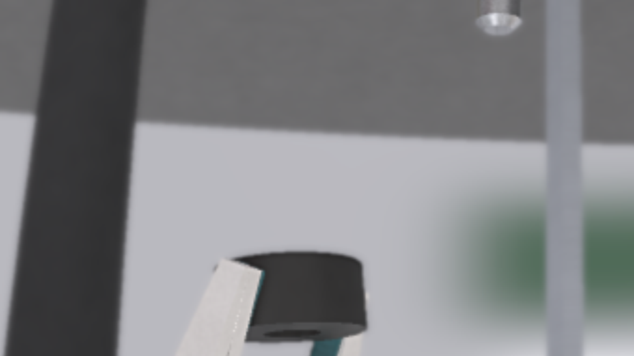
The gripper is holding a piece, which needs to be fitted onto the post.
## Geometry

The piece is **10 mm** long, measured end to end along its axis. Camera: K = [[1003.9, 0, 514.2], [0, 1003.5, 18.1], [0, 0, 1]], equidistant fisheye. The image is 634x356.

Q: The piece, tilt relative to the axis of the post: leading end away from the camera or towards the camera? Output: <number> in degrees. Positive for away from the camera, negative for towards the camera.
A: +3
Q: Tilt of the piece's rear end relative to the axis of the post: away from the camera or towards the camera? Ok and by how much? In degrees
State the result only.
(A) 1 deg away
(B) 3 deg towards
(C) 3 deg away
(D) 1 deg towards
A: B
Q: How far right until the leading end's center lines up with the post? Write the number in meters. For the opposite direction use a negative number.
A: +0.0283
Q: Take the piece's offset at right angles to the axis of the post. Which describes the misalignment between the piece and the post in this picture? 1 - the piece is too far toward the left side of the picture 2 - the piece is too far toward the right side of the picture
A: 1
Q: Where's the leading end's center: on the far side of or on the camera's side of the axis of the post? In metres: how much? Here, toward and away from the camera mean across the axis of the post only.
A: Far side, 0.0186 m
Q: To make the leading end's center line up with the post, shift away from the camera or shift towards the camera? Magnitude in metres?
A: Towards, 0.0186 m
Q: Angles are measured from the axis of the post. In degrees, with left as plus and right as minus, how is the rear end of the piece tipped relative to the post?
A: -6°
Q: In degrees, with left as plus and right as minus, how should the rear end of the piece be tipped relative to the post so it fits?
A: +6°
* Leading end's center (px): (288, 266)
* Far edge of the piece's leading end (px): (294, 279)
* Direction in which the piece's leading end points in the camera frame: [-0.12, -0.90, 0.41]
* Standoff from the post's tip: 0.0301 m
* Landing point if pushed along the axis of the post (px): (298, 68)
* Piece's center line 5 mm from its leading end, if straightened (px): (286, 301)
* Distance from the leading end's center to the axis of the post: 0.0339 m
